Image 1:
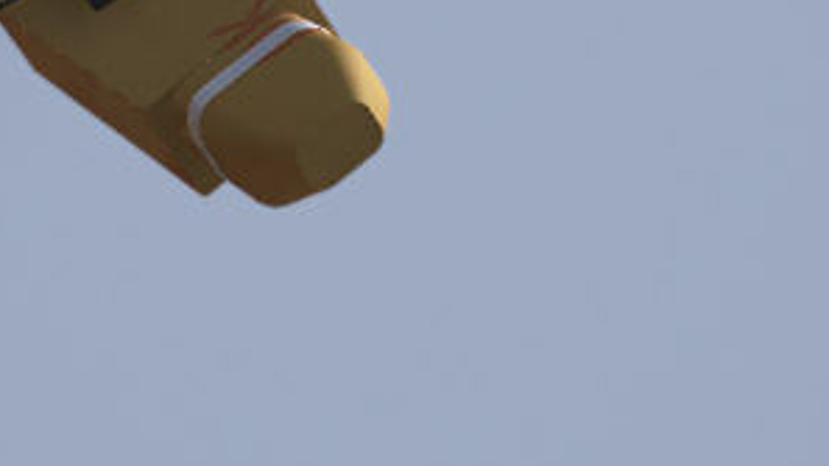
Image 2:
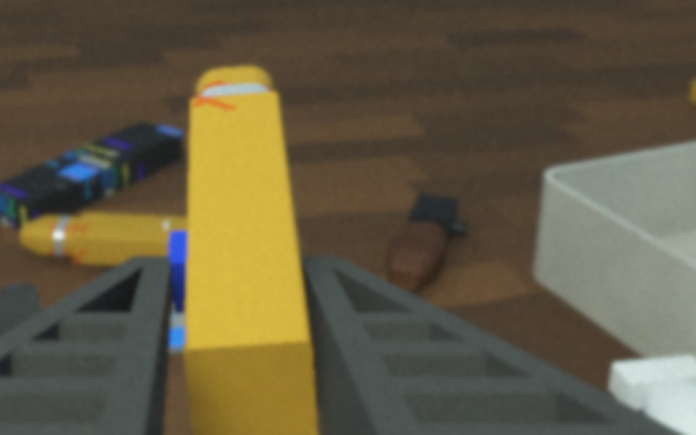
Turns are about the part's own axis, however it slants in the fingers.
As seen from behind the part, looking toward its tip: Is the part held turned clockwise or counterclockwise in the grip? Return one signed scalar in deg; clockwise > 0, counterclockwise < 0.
-5
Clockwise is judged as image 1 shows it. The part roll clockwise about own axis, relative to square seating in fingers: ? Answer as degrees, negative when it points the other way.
+5
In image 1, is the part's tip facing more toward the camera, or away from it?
toward
